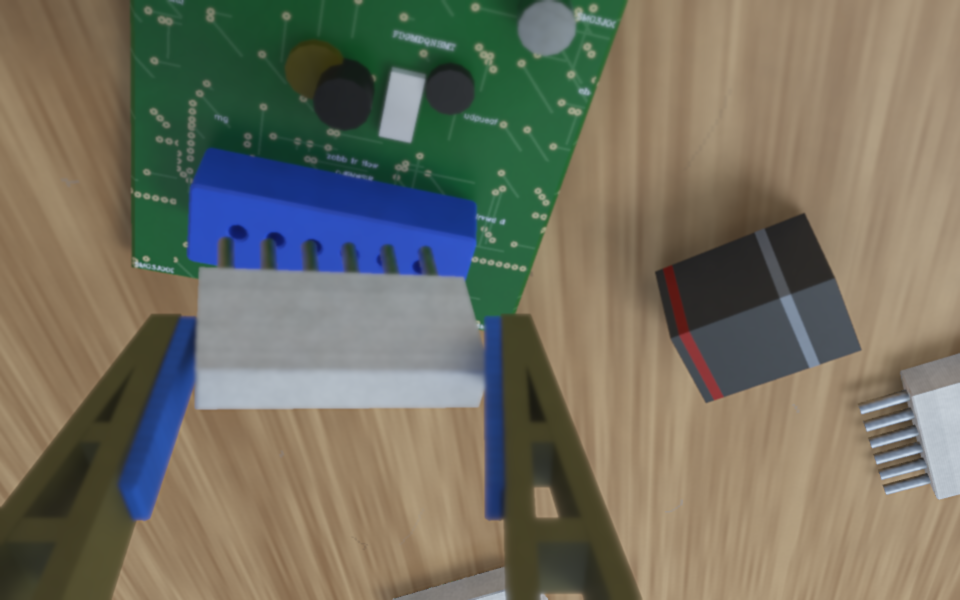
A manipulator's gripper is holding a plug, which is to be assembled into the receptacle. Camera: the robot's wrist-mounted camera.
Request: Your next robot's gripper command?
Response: Swing the plug's tail end 12 degrees to the left, pivoting on its leading end. Move the plug 0.56 cm further from the camera. Then slide it straight in.

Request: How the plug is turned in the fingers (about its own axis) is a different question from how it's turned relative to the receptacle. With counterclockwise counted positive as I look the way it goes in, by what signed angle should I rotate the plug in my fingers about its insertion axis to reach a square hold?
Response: 12°

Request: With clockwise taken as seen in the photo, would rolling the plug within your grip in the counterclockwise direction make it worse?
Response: No

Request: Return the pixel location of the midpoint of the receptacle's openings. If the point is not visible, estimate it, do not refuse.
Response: (330, 251)

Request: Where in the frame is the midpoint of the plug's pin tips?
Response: (328, 247)

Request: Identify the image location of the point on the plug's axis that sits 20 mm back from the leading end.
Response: (342, 358)

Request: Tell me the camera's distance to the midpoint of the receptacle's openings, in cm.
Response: 12.8 cm

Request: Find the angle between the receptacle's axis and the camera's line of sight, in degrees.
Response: 38 degrees

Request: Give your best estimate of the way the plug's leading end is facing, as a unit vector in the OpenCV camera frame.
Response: [-0.20, -0.67, 0.72]

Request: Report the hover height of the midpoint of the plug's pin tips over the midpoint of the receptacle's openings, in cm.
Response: 0.63 cm

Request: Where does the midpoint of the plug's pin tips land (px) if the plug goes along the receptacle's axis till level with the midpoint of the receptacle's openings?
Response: (334, 218)

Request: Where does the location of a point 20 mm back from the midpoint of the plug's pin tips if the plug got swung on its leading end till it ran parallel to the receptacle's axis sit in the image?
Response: (306, 355)

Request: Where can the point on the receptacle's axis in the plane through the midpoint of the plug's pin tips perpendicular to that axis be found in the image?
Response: (324, 280)
